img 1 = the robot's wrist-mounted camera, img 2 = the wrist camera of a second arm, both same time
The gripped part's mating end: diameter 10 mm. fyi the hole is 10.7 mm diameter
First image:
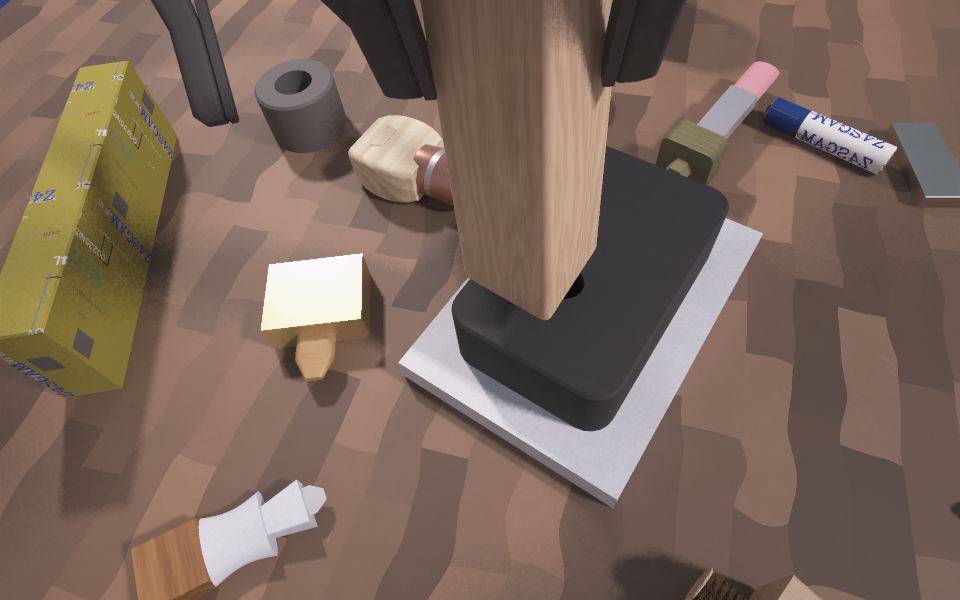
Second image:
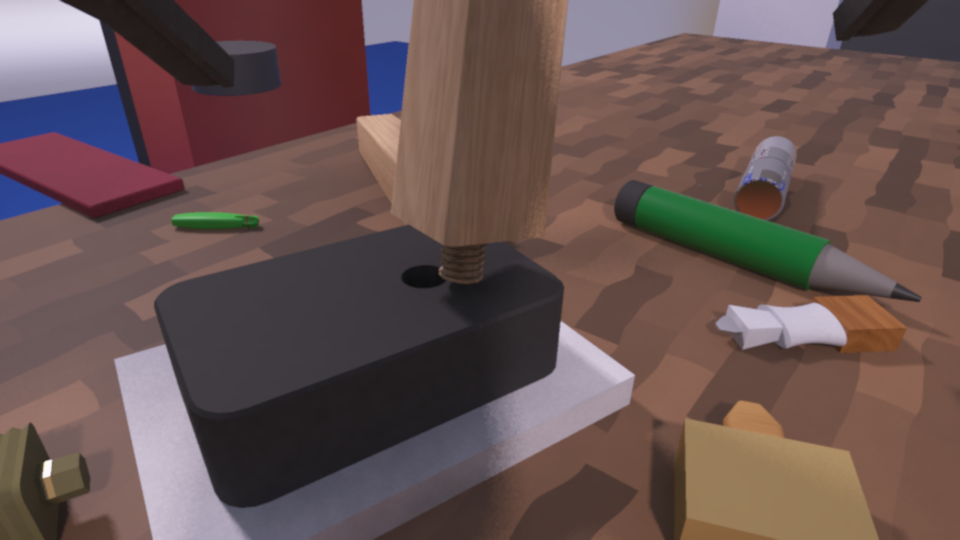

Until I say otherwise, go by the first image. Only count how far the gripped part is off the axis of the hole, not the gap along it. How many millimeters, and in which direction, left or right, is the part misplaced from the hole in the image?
8.9 mm, left
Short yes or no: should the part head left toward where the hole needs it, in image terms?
No
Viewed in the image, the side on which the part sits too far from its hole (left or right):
Left
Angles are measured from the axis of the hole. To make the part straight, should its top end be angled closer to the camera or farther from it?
It should be angled farther from the camera.
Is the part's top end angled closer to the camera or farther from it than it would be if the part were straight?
It's angled closer to the camera.
